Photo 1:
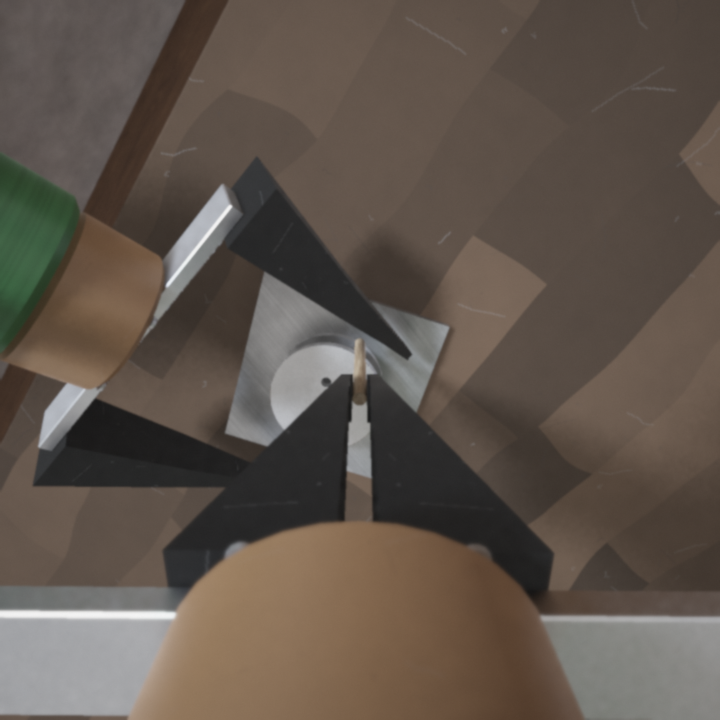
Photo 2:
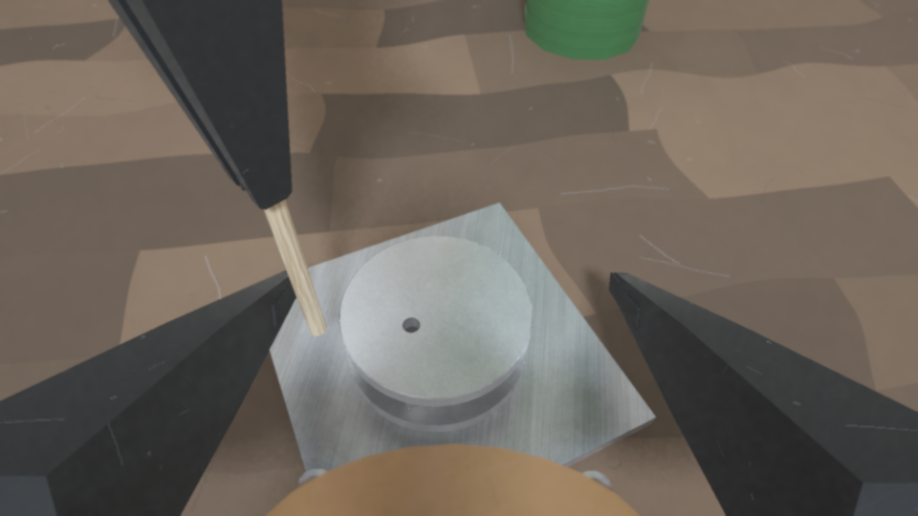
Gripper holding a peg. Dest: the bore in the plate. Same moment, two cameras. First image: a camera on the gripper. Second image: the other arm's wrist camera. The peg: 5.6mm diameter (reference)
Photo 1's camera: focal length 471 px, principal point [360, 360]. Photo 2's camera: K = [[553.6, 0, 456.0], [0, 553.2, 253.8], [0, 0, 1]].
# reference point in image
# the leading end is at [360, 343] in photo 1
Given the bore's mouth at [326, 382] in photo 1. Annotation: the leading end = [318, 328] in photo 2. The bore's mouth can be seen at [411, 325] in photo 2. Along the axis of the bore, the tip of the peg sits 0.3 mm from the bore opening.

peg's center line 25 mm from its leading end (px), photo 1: [359, 358]
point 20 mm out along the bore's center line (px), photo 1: [321, 396]
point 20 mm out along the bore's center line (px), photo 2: [407, 288]
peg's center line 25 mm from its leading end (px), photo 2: [300, 278]
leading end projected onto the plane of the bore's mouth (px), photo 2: [318, 329]
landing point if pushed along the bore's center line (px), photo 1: [360, 343]
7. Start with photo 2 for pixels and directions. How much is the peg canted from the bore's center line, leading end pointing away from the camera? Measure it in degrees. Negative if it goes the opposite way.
-4
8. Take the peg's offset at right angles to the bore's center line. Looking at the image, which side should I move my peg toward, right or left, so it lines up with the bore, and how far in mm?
Right, 29 mm
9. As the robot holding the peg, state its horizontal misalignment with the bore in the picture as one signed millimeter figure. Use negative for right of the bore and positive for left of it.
+29 mm
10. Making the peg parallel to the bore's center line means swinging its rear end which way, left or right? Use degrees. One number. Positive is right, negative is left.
1
